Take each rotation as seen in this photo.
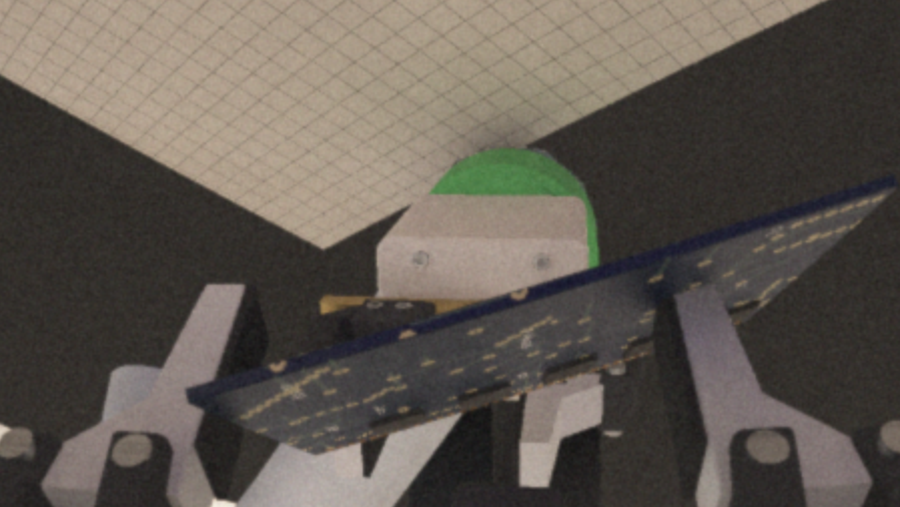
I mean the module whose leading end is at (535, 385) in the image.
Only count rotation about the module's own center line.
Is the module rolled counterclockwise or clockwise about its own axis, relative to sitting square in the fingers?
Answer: counterclockwise
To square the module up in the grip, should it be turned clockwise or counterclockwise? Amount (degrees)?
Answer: clockwise, 17°
